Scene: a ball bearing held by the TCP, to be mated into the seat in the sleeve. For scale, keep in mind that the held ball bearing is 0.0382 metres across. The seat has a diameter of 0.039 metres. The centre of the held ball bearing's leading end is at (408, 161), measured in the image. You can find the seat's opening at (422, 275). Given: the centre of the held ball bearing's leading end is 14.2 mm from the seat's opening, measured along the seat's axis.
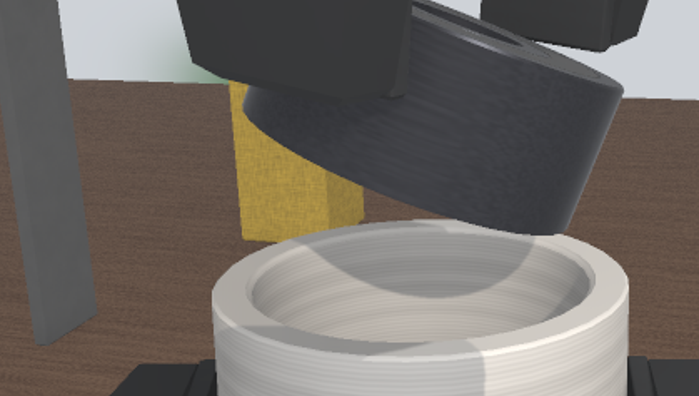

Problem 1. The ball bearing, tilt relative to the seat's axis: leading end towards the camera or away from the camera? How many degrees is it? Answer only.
0 degrees
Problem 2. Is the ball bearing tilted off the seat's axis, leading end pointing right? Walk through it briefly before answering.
Leading end at (408, 161)
10 mm back along its center line: (440, 77)
If it were straight, that would be at (406, 71)
The difference has a component of 34.2 px right
At about 9.13 px/mm, that's 34.2 / 9.13 = 3.7 mm
Its tail end leans asin(3.7 / 10) = 22° that way, so its leading end points left
Answer: no
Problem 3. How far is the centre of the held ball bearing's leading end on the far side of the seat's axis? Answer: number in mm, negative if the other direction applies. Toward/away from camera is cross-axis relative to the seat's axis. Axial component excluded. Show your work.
Leading end at (408, 161), seat at (422, 275)
Gap along the axis ≈ 14.2 mm
Pushed straight in, it lands at (411, 282)
Its miss has a component of 6.6 px towards the camera
Scale that way ≈ 2.85 px/mm
Offset = 6.6 / 2.85 = 2.3 mm
Answer: -2.3
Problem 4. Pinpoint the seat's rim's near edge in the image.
(424, 339)
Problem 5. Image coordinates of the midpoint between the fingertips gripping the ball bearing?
(449, 59)
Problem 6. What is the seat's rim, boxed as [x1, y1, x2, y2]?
[252, 228, 589, 339]
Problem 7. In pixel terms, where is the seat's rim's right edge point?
(587, 269)
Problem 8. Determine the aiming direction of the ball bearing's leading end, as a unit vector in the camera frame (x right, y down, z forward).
[-0.36, 0.92, 0.16]
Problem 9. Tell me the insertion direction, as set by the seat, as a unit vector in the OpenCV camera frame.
[0.01, 0.98, 0.21]
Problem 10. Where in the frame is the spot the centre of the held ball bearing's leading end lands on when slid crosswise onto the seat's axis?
(419, 156)
